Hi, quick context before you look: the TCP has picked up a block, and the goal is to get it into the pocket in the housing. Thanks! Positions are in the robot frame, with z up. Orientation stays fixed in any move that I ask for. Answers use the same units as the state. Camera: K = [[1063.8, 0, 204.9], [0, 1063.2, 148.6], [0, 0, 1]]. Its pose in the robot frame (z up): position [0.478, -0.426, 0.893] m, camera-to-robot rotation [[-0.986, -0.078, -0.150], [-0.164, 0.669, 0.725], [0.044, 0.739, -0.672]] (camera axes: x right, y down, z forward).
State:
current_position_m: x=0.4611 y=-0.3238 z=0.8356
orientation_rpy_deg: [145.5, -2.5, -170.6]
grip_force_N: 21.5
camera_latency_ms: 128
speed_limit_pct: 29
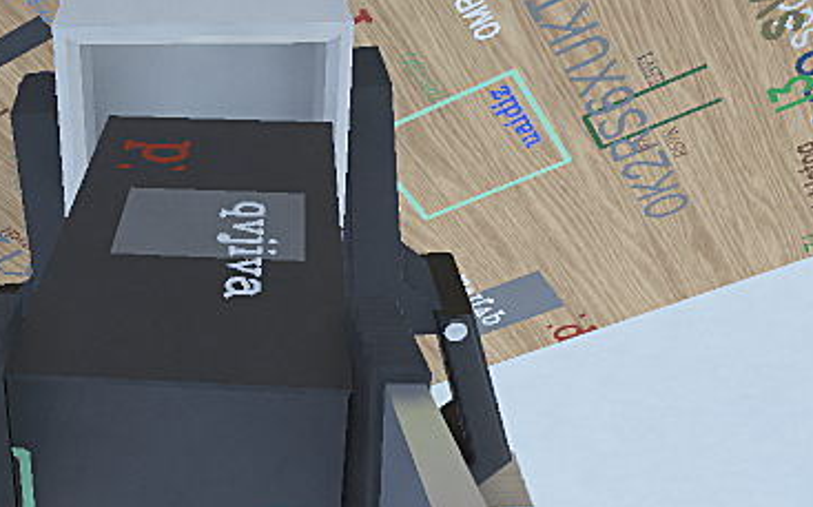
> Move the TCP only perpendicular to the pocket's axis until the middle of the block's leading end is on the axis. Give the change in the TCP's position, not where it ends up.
x=0.0024 y=0.0004 z=-0.0001
